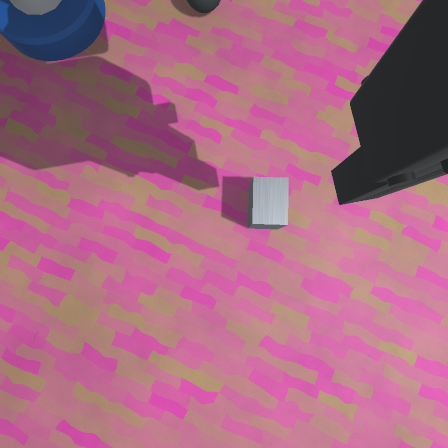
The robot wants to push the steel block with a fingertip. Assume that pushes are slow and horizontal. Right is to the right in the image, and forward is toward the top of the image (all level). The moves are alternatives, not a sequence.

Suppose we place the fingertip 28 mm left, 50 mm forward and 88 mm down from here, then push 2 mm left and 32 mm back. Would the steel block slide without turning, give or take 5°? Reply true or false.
false

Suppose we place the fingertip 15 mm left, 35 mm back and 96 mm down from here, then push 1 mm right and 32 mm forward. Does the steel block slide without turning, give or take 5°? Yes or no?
No

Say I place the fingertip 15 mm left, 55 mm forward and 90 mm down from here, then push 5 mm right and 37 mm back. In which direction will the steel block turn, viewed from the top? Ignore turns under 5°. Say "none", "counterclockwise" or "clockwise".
clockwise

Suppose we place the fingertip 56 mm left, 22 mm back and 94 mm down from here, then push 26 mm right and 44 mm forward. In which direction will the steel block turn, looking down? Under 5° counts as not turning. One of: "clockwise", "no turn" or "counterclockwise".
clockwise

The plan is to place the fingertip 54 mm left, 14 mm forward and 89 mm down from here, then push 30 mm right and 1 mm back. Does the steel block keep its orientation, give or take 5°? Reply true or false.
false

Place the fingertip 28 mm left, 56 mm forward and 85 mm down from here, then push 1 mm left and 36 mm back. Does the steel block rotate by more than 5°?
Yes

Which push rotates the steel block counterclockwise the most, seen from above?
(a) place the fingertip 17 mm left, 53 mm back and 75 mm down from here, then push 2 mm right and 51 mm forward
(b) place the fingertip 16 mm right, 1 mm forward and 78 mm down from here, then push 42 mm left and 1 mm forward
(a)

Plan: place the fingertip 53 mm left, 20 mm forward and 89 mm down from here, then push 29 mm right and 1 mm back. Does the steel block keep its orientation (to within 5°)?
No.
